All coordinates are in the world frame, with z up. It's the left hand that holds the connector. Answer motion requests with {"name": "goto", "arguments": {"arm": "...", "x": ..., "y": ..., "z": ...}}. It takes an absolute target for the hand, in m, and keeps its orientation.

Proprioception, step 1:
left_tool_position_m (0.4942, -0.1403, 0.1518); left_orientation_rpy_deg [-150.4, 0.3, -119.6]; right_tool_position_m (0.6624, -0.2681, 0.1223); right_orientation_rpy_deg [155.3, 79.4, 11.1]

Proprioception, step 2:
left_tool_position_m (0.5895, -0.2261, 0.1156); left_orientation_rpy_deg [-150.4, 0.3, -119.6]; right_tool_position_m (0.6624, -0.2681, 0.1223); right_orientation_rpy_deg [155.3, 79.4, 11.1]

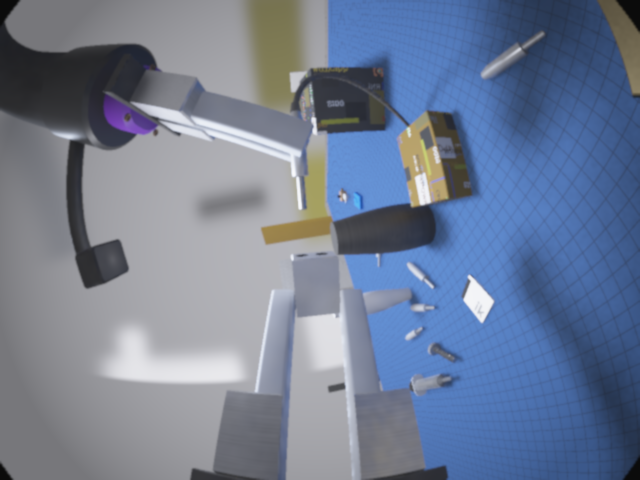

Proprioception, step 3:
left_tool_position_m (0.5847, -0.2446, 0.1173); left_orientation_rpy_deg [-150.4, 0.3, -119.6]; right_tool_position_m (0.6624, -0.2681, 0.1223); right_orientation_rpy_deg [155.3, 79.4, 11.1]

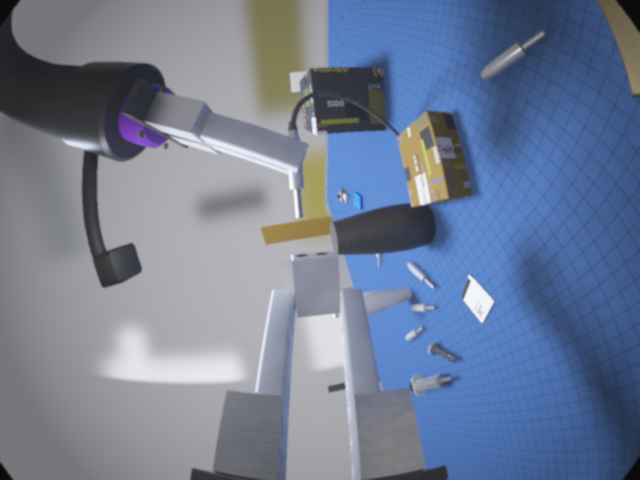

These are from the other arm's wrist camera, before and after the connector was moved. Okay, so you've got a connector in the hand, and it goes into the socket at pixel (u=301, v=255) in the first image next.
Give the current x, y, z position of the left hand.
(0.5847, -0.2446, 0.1173)
